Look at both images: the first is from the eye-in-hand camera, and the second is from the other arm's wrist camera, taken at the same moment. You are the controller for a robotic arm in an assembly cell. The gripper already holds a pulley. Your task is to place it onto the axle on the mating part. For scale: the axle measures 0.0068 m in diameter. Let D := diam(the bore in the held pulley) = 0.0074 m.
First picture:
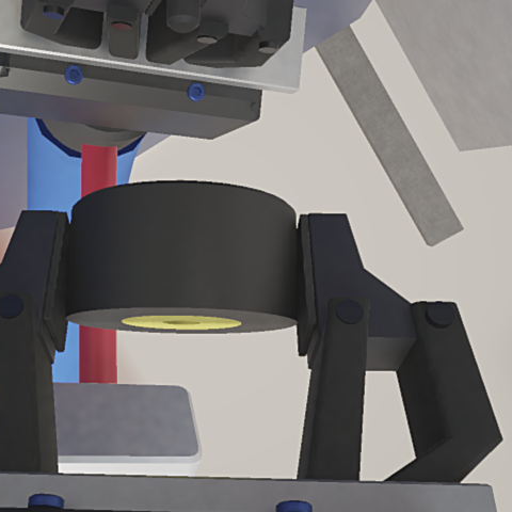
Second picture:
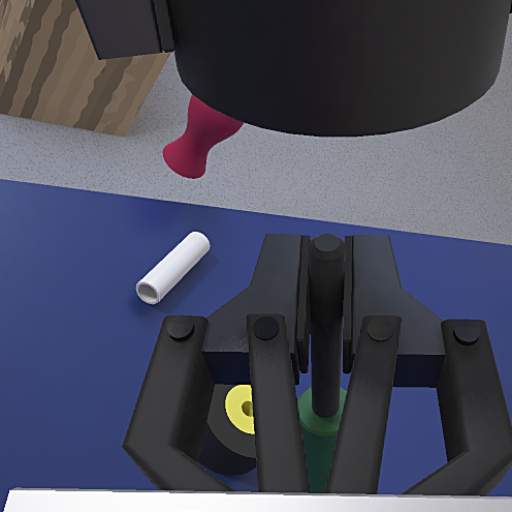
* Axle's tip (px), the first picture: (182, 27)
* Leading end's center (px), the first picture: (183, 213)
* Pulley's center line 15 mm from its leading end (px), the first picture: (182, 288)
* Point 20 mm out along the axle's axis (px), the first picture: (180, 123)
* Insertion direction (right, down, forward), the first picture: [0.02, -0.99, 0.11]
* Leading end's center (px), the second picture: (338, 56)
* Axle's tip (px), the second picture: (327, 242)
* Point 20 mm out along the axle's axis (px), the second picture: (328, 153)
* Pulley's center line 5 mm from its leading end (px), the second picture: (338, 21)
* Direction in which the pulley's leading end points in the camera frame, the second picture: [0.00, 0.74, 0.67]
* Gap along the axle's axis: 38 mm
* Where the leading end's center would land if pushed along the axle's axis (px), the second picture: (334, 248)
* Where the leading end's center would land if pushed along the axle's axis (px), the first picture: (187, 32)
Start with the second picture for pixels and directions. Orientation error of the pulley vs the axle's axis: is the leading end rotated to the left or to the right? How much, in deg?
1.0 degrees right
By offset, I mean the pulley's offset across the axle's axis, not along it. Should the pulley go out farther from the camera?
Yes
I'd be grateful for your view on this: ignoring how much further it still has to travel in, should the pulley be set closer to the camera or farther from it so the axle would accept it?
farther
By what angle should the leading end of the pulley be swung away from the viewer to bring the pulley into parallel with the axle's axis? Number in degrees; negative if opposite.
4.2
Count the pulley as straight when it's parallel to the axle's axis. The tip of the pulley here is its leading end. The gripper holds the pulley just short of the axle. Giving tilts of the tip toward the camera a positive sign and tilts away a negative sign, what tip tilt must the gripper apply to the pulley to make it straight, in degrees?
-4.2°
